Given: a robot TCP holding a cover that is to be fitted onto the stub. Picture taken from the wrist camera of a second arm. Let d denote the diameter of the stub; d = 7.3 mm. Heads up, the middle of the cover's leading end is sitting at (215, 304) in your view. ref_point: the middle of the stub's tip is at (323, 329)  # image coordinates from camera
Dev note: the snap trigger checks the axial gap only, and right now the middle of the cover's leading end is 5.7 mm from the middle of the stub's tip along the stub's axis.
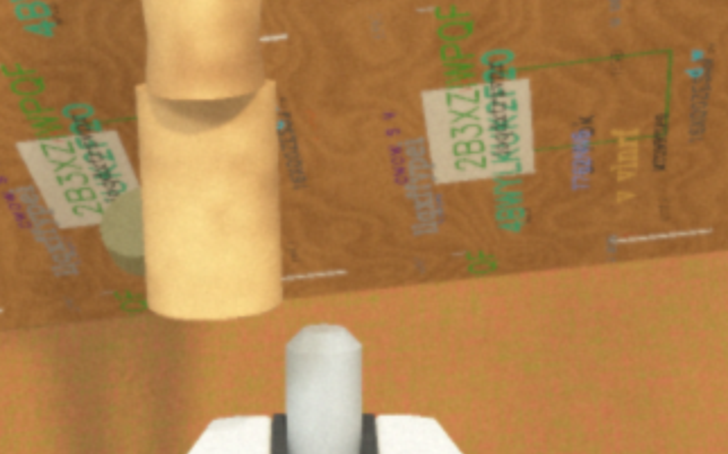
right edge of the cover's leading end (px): (282, 302)
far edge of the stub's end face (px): (323, 324)
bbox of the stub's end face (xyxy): [302, 324, 344, 333]
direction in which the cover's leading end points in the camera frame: [0.03, 0.96, 0.28]
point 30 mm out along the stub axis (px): (322, 12)
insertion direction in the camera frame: [0.01, 0.97, 0.23]
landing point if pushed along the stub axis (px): (216, 368)
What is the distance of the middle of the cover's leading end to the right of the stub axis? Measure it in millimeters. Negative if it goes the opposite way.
-9.9
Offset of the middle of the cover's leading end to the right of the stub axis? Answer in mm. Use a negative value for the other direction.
-9.9
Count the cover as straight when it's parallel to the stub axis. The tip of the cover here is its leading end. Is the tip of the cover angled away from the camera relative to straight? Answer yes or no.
yes
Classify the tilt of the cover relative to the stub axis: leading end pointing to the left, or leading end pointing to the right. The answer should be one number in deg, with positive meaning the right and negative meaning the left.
1
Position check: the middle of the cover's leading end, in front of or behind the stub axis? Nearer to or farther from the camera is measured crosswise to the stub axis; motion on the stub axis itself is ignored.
in front
